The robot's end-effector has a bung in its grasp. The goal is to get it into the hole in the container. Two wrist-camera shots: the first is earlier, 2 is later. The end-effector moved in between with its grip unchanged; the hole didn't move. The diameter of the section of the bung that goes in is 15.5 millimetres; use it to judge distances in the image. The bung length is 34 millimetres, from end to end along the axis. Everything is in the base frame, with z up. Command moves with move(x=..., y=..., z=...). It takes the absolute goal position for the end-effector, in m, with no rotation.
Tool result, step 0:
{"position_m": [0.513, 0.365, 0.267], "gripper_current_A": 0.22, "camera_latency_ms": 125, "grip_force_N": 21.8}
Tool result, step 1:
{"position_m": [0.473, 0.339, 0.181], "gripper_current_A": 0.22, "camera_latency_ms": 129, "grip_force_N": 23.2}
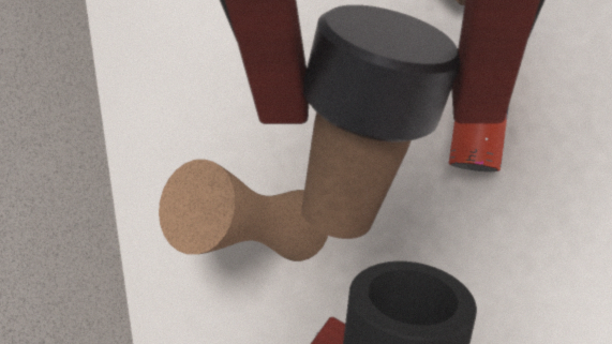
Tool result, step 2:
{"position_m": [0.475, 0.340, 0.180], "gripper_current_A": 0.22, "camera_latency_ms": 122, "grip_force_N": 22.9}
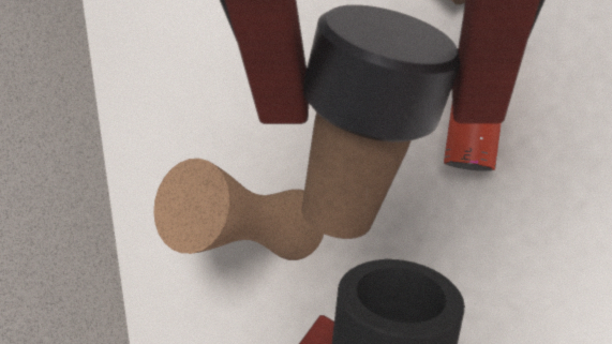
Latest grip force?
22.9 N

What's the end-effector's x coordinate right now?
0.475 m

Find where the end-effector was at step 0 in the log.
[0.513, 0.365, 0.267]
